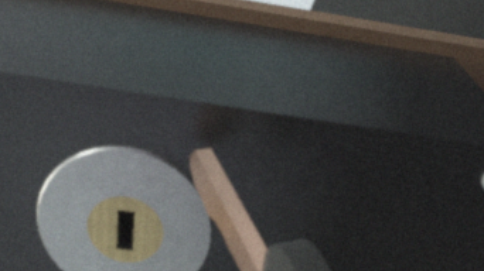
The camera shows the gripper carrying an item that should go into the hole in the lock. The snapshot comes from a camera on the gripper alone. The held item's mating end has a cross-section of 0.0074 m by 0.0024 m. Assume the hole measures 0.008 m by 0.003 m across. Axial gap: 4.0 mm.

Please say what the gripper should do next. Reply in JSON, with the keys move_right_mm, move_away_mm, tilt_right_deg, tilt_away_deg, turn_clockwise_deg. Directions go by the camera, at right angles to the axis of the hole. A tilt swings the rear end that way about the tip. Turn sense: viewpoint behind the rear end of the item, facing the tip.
{"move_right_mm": -9.2, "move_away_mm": 18.1, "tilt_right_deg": -20, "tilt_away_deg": -3, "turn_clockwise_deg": 7}

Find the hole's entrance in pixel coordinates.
(125, 230)

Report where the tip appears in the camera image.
(197, 160)

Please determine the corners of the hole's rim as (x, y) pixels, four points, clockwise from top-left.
(117, 209), (135, 211), (132, 250), (116, 248)

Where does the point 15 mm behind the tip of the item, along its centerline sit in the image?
(226, 215)

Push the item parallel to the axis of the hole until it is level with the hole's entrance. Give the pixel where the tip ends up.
(199, 150)
